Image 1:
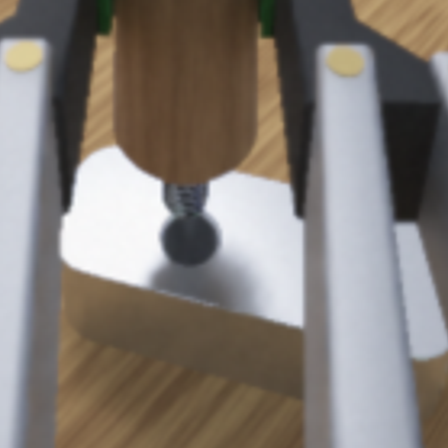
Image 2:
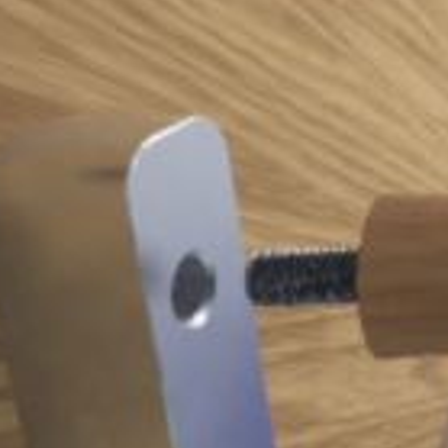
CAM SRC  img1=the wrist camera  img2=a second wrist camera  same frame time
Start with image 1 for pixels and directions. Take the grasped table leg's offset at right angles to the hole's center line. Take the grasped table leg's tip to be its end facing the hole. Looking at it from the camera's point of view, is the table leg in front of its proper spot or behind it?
behind
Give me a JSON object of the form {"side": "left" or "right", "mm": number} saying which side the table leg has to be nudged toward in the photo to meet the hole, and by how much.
{"side": "right", "mm": 1.1}
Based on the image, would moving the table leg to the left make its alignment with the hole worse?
Yes
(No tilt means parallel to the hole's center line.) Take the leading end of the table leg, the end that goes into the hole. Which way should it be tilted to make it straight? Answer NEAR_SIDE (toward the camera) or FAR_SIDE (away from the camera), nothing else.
FAR_SIDE
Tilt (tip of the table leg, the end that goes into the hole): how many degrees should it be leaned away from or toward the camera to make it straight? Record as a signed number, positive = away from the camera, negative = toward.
2°
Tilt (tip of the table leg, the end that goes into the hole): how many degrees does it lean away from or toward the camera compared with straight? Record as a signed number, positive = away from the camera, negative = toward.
-2°
